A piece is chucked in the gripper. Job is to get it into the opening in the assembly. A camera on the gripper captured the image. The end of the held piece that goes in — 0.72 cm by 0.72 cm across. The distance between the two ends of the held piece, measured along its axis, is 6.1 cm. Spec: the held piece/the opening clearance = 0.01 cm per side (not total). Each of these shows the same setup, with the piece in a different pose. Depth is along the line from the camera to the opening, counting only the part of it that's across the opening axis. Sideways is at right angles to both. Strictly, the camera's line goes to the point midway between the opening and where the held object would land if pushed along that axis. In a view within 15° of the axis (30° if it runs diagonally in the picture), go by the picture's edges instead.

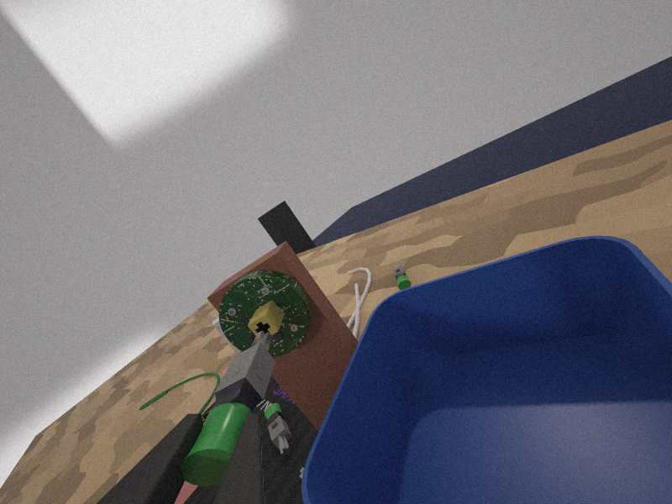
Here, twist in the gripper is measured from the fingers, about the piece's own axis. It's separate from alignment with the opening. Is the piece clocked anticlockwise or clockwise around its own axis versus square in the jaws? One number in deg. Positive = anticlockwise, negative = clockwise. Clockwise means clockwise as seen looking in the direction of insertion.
31

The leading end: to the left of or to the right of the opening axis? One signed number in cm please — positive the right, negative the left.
0.24

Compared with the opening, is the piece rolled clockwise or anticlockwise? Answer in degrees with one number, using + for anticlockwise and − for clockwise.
-2

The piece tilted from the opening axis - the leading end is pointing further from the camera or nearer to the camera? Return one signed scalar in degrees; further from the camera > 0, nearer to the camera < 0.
0

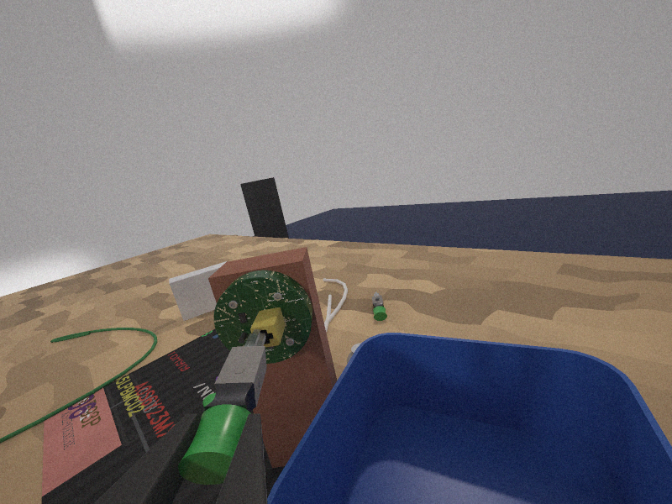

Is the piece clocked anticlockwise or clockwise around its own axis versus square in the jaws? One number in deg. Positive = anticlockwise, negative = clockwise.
0

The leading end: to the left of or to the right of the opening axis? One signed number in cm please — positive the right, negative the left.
-0.33

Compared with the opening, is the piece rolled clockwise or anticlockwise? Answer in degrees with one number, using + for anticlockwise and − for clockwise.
-11

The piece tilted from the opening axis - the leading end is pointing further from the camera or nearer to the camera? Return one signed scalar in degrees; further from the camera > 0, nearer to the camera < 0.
0

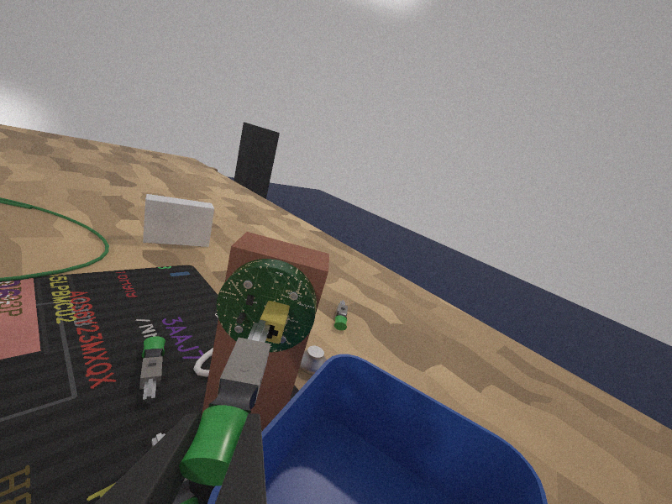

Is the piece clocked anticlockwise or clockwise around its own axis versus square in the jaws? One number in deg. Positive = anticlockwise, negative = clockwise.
-15

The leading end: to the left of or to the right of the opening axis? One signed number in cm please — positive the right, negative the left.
-0.44

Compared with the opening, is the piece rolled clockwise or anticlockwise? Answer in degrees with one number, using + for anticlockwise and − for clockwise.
1

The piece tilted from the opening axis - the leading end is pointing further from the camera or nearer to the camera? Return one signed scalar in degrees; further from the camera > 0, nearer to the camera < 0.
-3

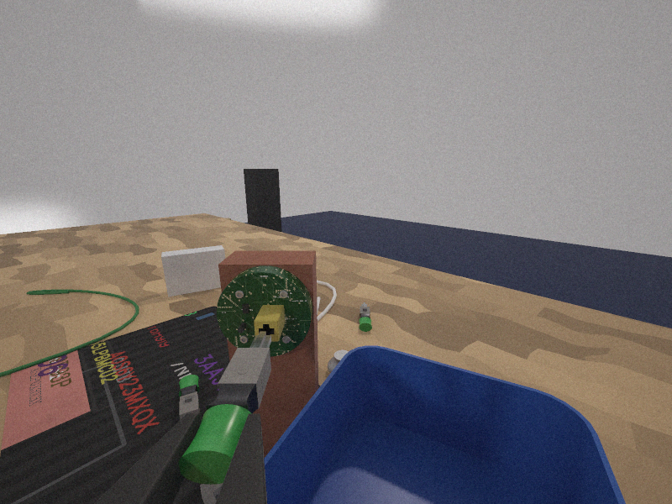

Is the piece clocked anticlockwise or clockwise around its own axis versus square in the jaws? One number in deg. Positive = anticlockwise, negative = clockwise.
0

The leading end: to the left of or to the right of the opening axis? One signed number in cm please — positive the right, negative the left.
0.00

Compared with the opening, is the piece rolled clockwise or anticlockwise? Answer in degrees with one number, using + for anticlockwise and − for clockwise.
0

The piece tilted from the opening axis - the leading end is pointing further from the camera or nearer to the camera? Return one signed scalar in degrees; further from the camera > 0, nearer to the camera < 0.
0

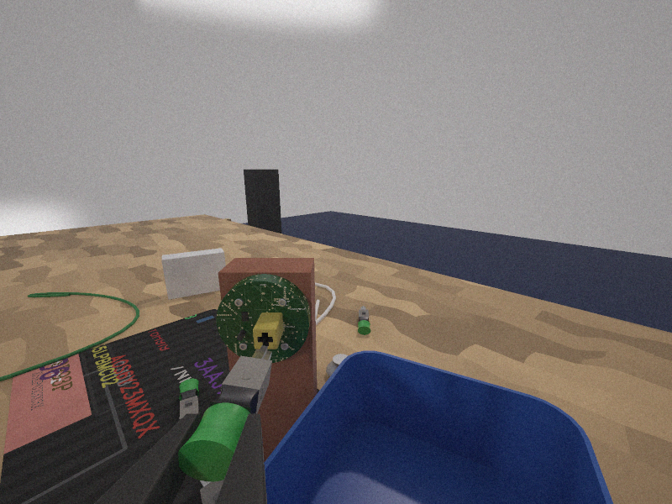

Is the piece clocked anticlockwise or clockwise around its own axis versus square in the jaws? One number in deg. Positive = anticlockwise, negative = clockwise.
-9

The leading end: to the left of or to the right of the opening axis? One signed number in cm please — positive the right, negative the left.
0.19

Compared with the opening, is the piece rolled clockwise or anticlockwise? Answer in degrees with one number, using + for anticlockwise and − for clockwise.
-9

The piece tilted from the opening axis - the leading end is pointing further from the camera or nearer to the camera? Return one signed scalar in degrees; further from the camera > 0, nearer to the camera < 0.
9

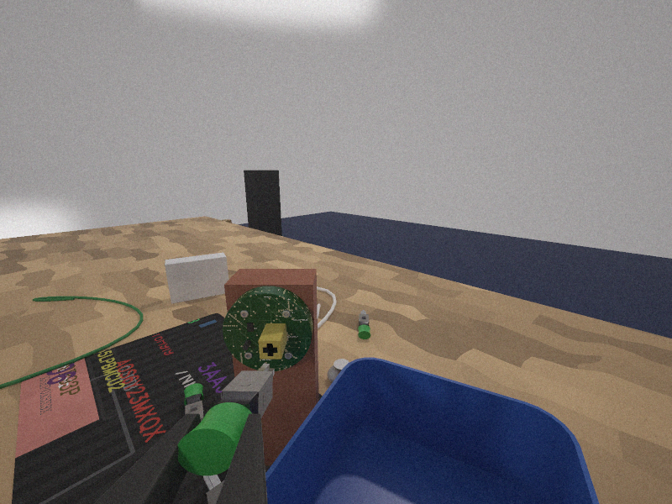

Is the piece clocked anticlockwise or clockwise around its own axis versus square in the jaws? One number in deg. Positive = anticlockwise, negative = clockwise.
0

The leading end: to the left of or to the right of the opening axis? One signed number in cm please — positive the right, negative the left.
0.19

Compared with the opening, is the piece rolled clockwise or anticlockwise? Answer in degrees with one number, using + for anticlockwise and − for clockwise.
0

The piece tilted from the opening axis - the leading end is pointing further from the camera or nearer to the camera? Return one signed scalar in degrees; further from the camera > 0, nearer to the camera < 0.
18

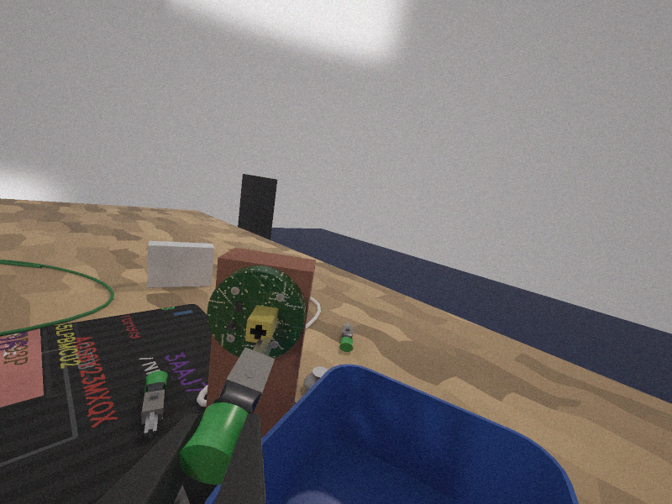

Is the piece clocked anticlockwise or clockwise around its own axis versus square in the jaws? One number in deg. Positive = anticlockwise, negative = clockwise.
-24

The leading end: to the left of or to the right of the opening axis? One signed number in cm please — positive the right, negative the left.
0.52

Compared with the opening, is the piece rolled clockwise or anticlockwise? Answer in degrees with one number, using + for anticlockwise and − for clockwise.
-14

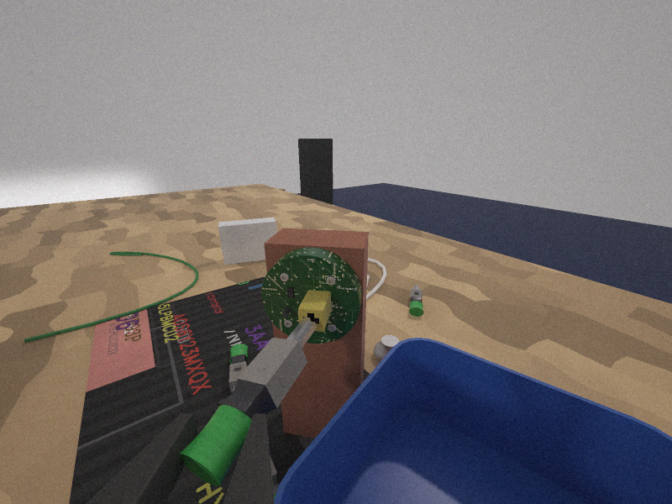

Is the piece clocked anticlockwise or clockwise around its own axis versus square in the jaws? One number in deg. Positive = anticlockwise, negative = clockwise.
17

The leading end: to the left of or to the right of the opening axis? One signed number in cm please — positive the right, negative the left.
0.00

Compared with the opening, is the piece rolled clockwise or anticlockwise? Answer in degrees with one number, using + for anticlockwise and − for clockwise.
14

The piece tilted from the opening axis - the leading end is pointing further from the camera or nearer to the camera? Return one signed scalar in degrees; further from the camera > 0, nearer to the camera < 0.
-13
